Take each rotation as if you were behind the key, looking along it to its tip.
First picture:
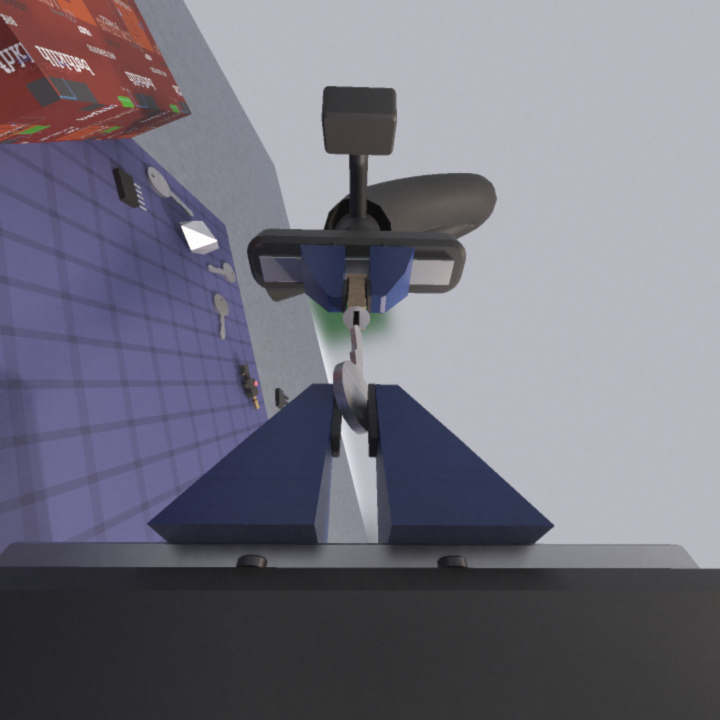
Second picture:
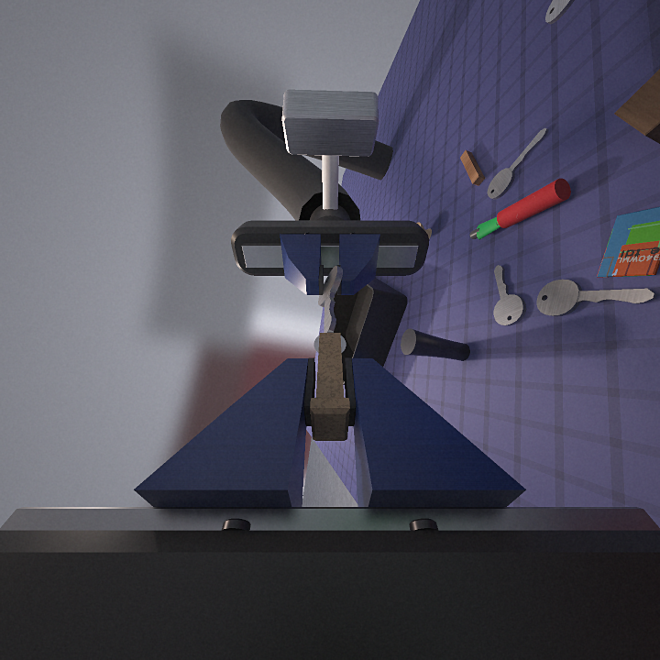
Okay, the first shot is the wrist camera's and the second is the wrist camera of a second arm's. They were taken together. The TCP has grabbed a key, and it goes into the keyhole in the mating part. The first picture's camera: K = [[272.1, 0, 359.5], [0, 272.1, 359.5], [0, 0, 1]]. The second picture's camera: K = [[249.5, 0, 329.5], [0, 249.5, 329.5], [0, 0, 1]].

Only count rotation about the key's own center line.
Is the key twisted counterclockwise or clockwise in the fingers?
counterclockwise

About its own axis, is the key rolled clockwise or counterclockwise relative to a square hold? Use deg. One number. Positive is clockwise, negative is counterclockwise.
-28
